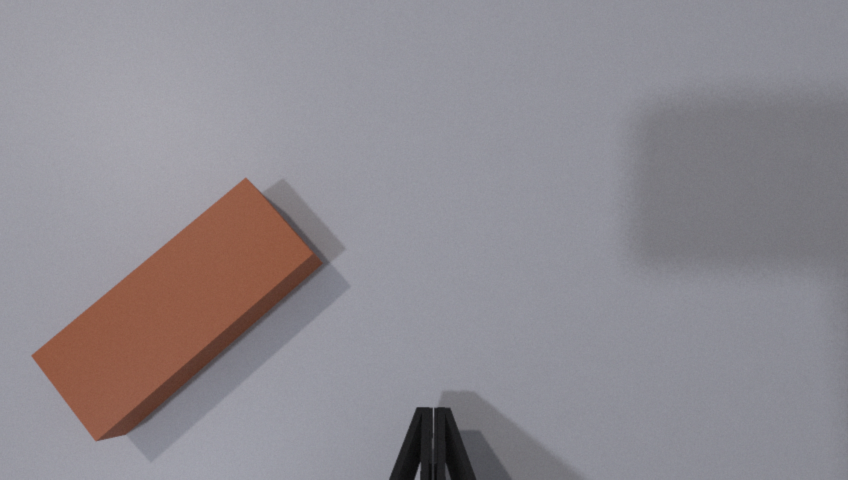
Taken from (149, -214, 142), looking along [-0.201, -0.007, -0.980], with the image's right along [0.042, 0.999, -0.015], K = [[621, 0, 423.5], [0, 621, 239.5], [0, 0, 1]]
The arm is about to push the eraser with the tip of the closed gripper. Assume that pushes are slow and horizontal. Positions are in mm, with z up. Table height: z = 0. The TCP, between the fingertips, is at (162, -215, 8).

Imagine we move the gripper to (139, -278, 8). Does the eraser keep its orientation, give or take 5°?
No

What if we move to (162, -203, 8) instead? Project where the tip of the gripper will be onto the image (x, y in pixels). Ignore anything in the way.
(489, 427)
